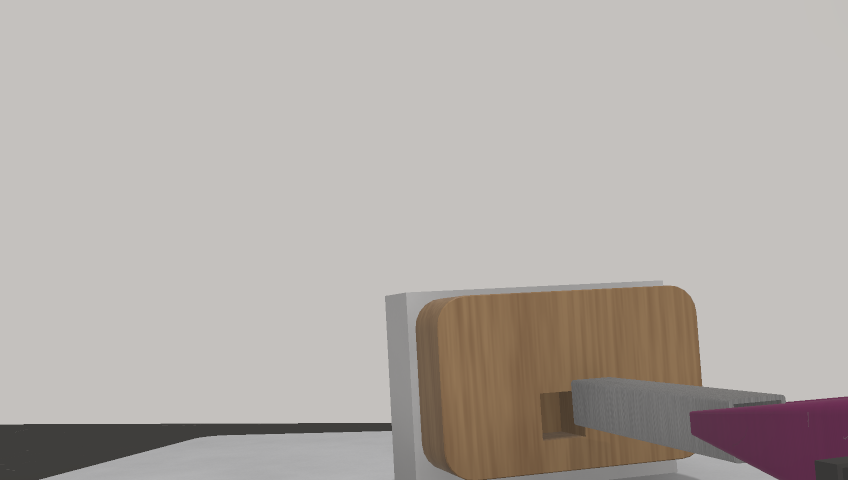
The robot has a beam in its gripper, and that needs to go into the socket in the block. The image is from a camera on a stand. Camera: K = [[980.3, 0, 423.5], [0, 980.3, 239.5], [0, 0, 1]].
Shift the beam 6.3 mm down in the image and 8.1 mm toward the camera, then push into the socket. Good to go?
Not yet. Tilt the beam's back end 3° away from the camera, pivoting on its tip. Then make that move, and slide it straight in.
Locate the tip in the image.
[593, 400]
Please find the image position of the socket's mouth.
[562, 415]
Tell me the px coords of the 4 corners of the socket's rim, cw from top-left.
[539, 393], [582, 390], [585, 436], [542, 441]
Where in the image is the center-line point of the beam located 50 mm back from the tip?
[661, 412]
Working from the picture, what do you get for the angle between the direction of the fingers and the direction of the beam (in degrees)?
3°
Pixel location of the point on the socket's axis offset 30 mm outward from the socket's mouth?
[603, 422]
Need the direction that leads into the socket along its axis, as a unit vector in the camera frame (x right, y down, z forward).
[-0.28, 0.09, 0.96]
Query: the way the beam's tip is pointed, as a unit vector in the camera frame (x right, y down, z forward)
[-0.22, 0.09, 0.97]
